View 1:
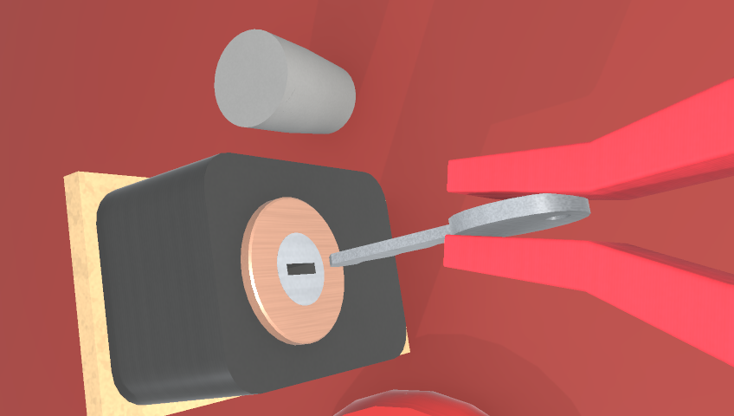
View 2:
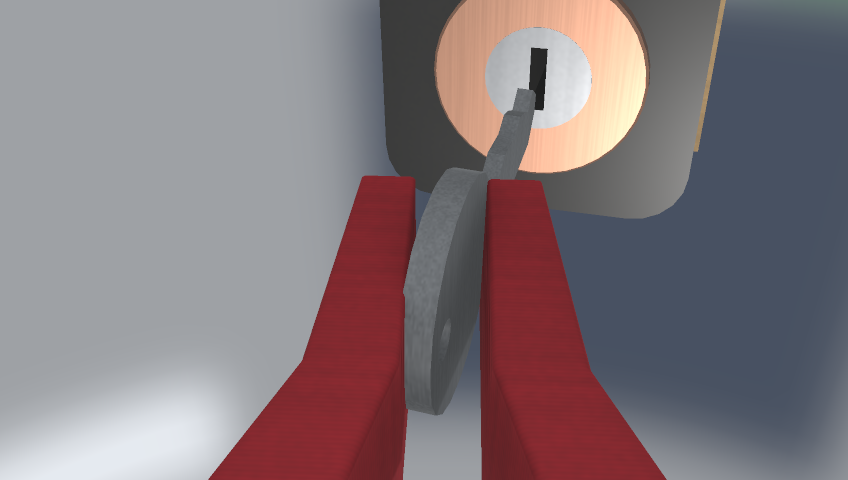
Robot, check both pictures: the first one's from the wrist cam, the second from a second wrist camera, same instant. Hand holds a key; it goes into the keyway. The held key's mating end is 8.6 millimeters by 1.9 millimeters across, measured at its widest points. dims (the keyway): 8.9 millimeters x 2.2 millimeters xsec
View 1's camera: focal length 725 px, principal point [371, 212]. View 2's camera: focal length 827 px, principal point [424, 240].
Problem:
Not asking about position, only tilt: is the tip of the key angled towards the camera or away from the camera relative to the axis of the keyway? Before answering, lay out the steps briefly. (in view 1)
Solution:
If it were straight, the key would be seen about 54° from end-on
It's seen about 52° from end-on
Its rear end leans 54 - 52 = 2° towards the camera, so its tip points away from the camera
=> away
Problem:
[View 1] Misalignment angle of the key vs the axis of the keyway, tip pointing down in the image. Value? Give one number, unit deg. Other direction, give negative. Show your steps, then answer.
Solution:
Tip at [333, 262]
50 mm back along its center line: [582, 202]
If it were straight, that would be at [588, 207]
The difference has a component of 7.0 px up in the image
At about 6.47 px/mm, that's 7.0 / 6.47 = 1.1 mm
Its rear end leans asin(1.1 / 50) = 1° that way, so its tip points down in the image
=> 1
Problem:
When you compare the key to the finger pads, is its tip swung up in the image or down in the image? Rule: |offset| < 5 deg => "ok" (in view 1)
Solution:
down
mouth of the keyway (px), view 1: [301, 268]
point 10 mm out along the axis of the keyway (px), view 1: [341, 260]
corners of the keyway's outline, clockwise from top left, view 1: [286, 263], [314, 262], [315, 273], [287, 275]
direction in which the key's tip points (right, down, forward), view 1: [-0.79, 0.22, 0.57]
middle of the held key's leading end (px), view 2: [527, 102]
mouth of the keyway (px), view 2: [537, 79]
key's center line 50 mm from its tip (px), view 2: [413, 372]
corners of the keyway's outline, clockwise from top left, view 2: [531, 47], [547, 48], [543, 110], [527, 108]
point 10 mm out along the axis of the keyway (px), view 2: [525, 109]
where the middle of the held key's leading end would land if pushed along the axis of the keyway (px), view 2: [537, 79]
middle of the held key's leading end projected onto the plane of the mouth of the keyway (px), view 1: [301, 268]
